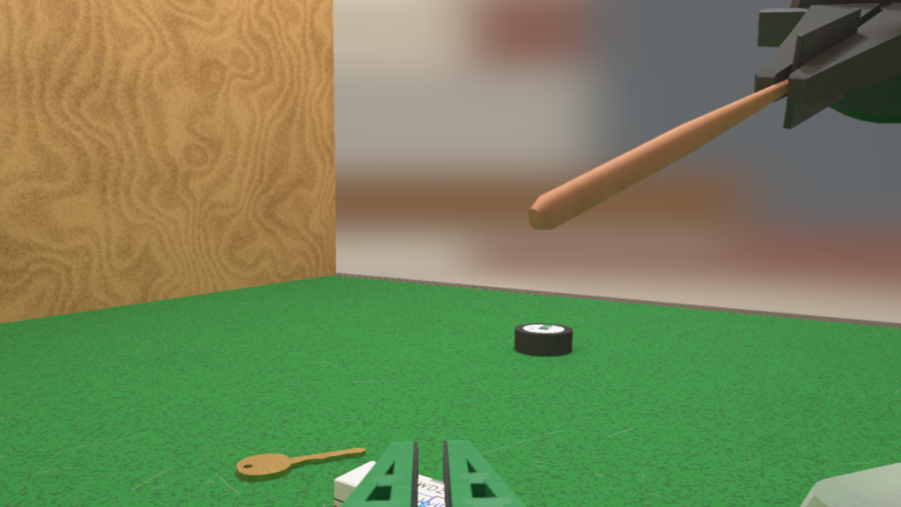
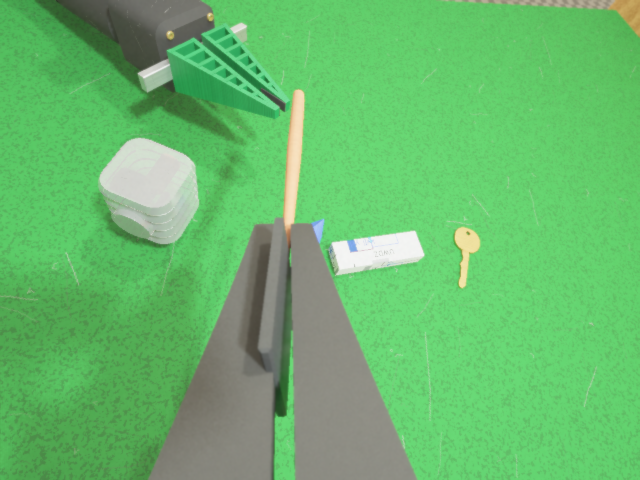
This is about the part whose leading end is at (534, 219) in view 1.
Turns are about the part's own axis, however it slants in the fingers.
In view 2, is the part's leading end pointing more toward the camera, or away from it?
Away
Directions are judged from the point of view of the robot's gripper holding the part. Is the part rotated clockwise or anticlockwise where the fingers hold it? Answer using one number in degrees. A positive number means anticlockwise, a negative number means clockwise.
5
